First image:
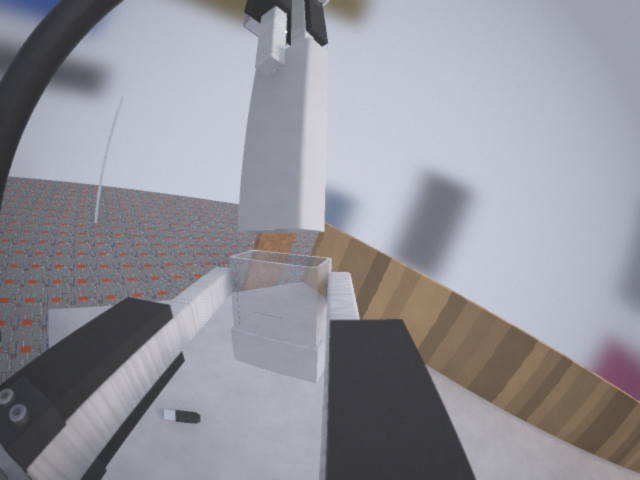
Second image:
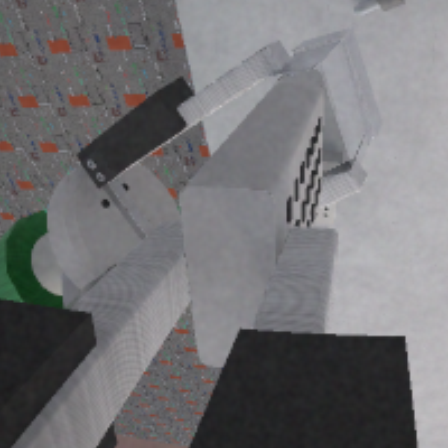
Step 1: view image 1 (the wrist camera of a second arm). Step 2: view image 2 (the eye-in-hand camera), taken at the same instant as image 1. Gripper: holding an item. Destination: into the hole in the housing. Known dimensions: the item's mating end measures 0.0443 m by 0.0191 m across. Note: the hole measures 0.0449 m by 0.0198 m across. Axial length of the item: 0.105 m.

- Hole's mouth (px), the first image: (280, 257)
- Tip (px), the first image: (277, 231)
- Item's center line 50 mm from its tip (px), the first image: (282, 136)
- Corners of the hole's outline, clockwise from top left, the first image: (232, 256), (253, 250), (328, 258), (316, 267)
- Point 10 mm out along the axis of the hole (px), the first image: (280, 238)
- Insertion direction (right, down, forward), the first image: [-0.03, 0.99, 0.15]
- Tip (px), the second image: (297, 141)
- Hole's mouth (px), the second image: (313, 126)
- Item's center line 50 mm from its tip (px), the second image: (275, 189)
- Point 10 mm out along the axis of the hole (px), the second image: (307, 135)
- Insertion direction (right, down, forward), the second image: [0.20, -0.41, 0.89]
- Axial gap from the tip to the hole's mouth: 1.4 cm
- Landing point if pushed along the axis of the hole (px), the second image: (307, 127)
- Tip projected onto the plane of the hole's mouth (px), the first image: (277, 259)

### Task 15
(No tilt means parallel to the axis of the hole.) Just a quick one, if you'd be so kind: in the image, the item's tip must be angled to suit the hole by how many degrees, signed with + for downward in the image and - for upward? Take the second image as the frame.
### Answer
-6°

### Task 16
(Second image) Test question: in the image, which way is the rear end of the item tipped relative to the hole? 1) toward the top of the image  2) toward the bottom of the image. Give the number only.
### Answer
1

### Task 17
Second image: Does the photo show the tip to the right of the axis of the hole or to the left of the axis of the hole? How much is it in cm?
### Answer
Left, 0.3 cm

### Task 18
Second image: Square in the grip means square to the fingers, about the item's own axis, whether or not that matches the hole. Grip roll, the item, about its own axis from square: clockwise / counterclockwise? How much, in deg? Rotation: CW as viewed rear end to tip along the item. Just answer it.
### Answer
0°

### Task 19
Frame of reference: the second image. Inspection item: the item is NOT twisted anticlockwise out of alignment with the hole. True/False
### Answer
True

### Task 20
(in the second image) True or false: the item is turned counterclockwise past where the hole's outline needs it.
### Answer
False

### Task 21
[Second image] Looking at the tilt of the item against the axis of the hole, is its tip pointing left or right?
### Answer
Left

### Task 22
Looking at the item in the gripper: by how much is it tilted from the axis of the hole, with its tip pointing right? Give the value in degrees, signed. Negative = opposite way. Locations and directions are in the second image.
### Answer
-8

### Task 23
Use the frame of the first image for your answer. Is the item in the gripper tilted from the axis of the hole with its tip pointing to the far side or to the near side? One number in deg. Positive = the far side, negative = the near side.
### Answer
-10

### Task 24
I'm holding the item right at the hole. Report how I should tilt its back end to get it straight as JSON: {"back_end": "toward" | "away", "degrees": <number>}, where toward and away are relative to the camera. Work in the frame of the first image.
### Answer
{"back_end": "toward", "degrees": 10}
